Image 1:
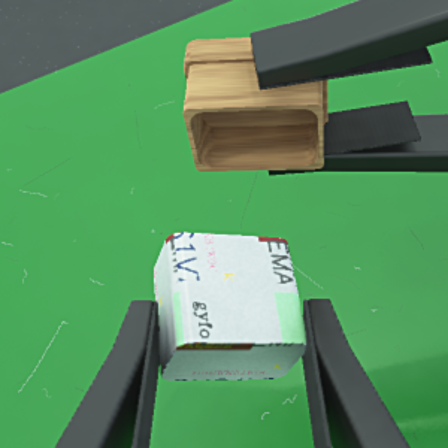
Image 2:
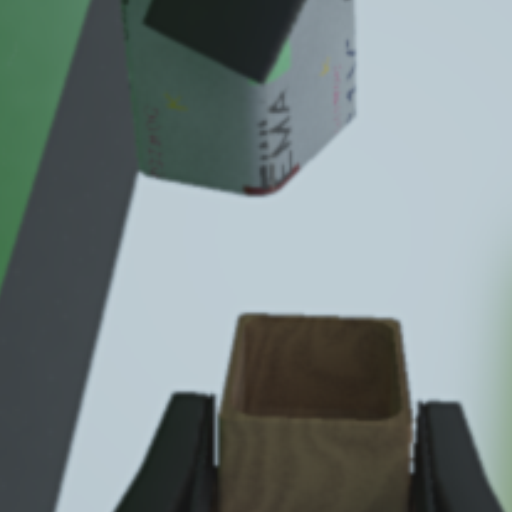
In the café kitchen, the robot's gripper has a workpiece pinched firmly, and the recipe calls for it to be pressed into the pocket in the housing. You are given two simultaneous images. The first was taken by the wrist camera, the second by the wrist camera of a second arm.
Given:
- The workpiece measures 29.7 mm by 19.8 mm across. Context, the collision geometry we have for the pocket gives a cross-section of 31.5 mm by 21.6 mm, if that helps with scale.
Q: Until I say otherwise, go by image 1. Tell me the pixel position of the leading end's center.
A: [220, 257]

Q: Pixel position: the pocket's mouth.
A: [255, 140]

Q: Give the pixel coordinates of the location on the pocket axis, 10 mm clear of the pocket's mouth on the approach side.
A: [254, 171]

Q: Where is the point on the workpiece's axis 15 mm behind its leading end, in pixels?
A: [227, 313]

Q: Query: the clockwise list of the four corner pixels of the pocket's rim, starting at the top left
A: [187, 112], [317, 108], [319, 166], [200, 169]

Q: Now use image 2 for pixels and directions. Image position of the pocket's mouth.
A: [317, 363]

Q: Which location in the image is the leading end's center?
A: [252, 141]

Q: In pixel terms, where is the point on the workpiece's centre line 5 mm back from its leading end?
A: [250, 106]

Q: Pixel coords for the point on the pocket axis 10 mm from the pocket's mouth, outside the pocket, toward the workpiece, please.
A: [320, 295]

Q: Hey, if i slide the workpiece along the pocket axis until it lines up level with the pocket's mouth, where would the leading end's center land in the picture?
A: [249, 336]

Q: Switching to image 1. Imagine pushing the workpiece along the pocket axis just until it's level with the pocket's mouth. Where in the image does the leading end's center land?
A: [227, 165]

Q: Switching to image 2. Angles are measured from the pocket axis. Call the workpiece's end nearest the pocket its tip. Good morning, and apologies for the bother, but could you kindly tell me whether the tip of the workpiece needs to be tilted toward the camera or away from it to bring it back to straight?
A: Toward

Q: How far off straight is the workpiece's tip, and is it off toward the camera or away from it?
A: 10°, away from the camera

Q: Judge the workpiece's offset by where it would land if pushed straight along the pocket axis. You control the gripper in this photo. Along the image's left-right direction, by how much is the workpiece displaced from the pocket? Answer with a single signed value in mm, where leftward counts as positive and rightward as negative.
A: +9.4 mm

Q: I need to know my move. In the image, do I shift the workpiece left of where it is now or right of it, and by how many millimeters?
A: Right of it, 9.4 mm

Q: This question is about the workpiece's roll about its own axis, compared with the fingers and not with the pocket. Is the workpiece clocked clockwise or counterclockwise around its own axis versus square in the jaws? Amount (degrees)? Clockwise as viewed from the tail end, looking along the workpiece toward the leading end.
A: 17 degrees clockwise

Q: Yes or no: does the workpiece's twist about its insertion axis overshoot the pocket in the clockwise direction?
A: Yes

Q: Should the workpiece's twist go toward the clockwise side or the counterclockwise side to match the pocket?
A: counterclockwise

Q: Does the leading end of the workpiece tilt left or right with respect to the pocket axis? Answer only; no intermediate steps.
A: Right

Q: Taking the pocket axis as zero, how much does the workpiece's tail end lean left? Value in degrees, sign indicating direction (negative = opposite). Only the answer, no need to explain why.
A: 3

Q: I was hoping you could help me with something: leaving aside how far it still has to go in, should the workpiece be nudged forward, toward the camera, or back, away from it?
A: forward

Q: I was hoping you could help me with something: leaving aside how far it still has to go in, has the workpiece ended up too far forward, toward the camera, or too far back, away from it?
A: back

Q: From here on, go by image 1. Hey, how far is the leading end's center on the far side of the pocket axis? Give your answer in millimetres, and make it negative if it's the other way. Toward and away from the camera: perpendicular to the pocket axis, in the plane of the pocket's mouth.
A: 10.8

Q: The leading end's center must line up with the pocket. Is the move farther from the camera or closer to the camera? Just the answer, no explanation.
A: Closer

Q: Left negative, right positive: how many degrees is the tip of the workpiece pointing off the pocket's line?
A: -11°

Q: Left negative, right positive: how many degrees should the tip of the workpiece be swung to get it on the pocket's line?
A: 11°
